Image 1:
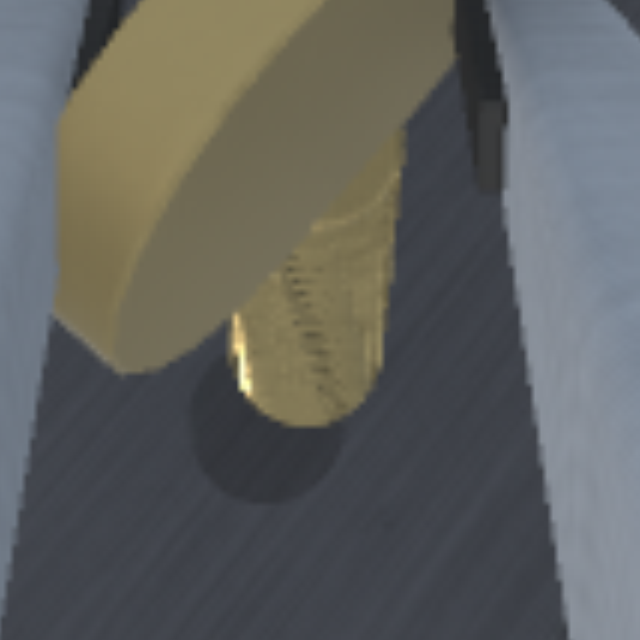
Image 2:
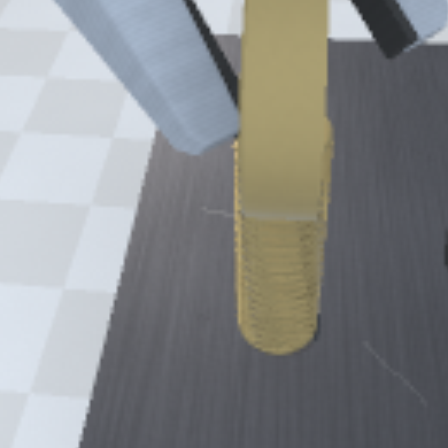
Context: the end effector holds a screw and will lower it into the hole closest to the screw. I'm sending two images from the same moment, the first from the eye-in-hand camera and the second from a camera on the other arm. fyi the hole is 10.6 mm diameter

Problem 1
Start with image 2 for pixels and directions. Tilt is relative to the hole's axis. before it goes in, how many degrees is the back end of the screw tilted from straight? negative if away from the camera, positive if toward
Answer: +3.7°
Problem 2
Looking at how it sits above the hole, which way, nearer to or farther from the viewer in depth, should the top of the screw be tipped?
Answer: Away from the viewer
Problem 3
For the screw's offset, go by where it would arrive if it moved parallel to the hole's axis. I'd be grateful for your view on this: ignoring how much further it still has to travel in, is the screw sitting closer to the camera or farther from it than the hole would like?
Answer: closer
